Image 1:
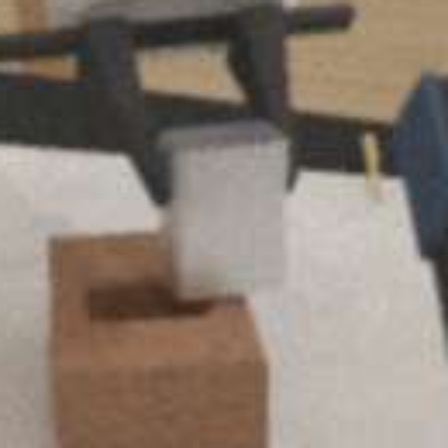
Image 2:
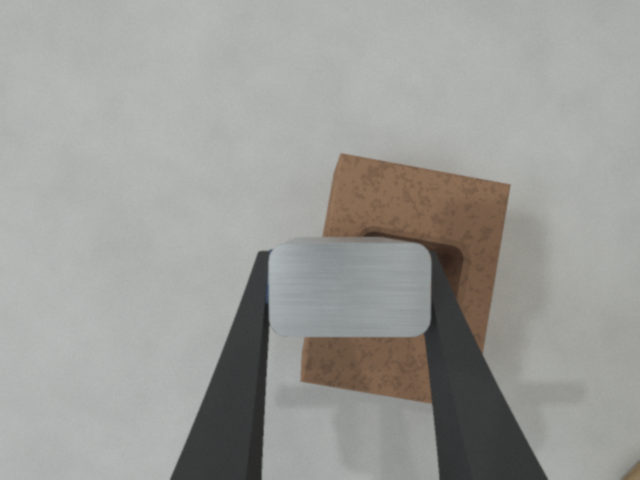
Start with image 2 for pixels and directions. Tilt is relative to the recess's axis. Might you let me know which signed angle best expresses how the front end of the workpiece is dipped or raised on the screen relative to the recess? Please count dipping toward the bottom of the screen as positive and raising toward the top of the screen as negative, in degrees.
-3°

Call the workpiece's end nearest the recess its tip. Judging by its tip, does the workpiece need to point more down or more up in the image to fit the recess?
down

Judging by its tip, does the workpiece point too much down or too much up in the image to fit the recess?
up

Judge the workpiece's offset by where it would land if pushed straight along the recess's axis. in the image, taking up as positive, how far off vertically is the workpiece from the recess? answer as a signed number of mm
+0.8 mm

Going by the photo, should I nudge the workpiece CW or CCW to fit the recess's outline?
Nudge it 10° CW.

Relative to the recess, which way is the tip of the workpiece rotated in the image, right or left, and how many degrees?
Right, 2 degrees

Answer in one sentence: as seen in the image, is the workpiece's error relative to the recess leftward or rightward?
Its error is leftward.

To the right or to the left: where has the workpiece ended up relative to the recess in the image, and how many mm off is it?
To the left, 24.4 mm
